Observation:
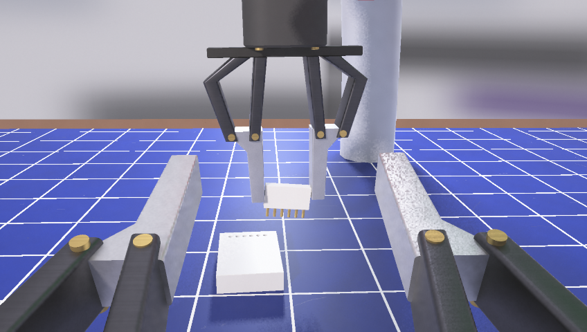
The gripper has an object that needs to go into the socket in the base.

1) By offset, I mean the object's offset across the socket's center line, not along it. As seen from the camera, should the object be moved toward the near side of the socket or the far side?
far
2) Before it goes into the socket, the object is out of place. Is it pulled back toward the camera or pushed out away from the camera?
Pulled back
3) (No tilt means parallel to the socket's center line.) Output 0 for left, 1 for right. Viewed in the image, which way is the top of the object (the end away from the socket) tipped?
1
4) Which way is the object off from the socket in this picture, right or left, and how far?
Right, 27 mm
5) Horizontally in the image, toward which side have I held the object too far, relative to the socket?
The right.
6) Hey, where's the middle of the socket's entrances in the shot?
[247, 235]
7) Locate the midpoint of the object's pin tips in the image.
[285, 216]
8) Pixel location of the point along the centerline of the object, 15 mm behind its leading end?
[287, 197]
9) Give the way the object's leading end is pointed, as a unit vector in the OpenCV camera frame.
[-0.10, 0.94, 0.32]
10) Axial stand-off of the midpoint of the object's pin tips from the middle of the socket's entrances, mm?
20 mm
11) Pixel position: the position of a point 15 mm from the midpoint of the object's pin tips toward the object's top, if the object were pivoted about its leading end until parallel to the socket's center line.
[285, 196]
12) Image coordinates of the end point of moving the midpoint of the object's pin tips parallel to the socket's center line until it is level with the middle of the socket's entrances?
[284, 242]
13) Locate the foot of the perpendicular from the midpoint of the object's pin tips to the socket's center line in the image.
[247, 210]
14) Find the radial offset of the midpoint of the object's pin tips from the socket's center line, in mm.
29
